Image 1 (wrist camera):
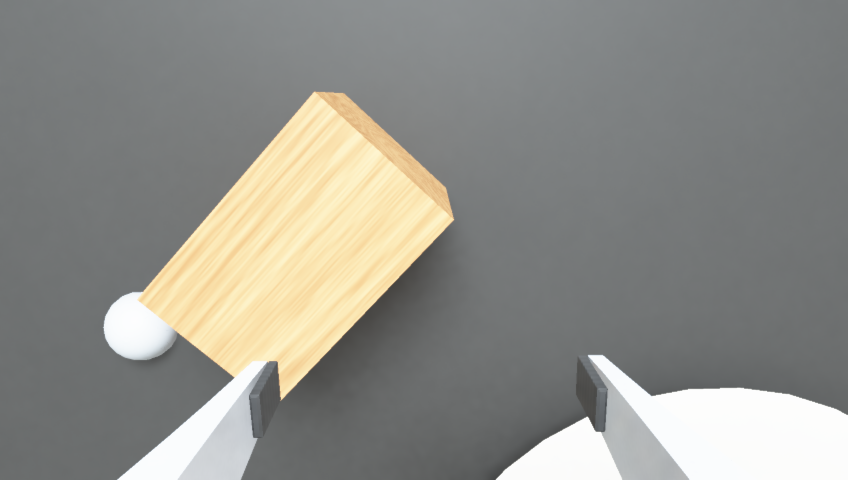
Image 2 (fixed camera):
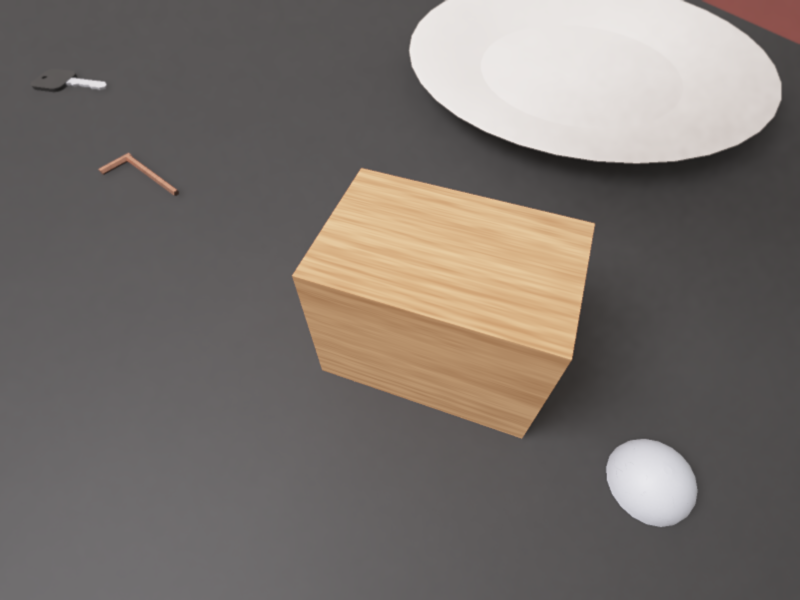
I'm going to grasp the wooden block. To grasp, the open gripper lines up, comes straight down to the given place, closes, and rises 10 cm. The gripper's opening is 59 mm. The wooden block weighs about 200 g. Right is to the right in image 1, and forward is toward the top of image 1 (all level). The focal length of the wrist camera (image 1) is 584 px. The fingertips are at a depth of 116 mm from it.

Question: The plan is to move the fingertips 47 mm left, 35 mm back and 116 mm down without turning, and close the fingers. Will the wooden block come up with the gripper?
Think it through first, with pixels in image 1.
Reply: Open fingertips: (237, 325) and (383, 323)
Their height above the table: 23 mm
Way in: clear.
The fingers overlap it by 43 mm from their tips.
They meet a corner or a slope.
That's too steep for friction to hold.
Answer: No

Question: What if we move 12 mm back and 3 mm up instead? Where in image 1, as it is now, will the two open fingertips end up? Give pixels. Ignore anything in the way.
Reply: (280, 442) and (576, 436)

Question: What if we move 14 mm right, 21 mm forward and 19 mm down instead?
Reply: (359, 250) and (624, 245)

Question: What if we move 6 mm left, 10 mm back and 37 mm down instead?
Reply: (294, 347) and (516, 343)
